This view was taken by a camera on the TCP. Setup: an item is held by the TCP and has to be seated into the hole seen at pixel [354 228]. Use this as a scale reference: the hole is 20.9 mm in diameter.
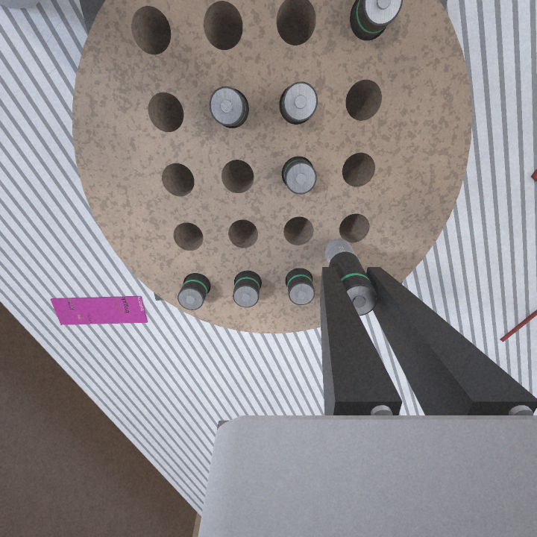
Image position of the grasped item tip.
(338, 251)
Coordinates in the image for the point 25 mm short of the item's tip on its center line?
(344, 266)
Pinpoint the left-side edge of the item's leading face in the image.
(324, 250)
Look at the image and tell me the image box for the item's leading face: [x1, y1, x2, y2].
[324, 238, 351, 263]
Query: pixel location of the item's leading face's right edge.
(351, 251)
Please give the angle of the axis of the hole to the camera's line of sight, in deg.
24 degrees
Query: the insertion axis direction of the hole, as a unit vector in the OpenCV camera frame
[0.00, -0.43, 0.90]
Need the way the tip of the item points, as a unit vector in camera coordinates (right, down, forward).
[0.05, -0.43, 0.90]
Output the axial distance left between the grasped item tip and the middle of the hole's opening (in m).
0.0089 m
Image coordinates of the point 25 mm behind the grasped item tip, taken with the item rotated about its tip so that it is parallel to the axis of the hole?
(346, 266)
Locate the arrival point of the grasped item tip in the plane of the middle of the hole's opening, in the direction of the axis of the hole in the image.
(335, 246)
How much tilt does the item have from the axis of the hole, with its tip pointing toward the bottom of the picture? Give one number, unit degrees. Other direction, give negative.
0
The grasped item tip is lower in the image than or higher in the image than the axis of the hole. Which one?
Lower
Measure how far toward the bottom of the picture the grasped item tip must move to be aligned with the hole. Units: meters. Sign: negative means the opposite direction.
-0.0134
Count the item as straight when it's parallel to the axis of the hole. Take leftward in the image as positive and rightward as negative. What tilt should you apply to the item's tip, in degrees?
3°
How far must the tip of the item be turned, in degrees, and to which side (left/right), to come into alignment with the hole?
3 degrees, left
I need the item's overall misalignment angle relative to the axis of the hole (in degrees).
3 degrees
